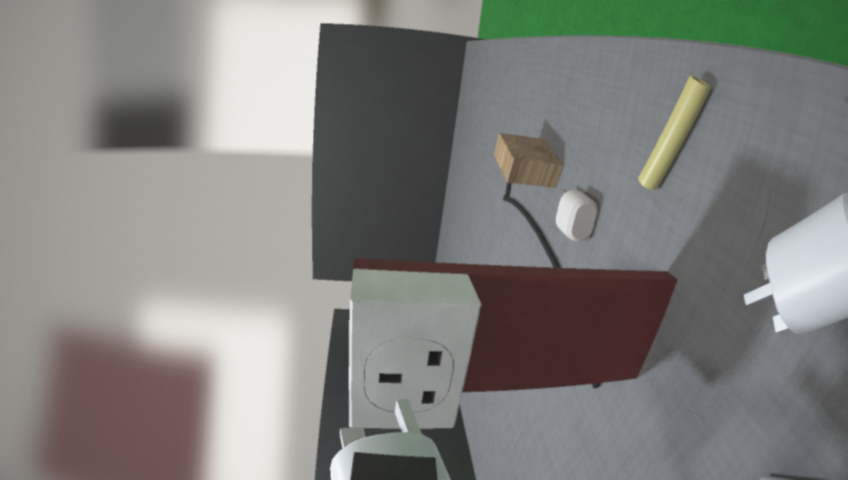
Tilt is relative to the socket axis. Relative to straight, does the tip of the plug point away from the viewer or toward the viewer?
toward

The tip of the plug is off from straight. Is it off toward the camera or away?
toward

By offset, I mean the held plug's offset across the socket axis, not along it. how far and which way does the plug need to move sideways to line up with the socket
15.0 mm right

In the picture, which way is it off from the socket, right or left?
left

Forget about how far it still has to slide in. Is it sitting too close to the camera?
Yes

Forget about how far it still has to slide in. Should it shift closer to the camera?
No

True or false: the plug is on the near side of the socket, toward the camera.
True

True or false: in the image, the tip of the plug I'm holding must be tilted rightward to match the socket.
True
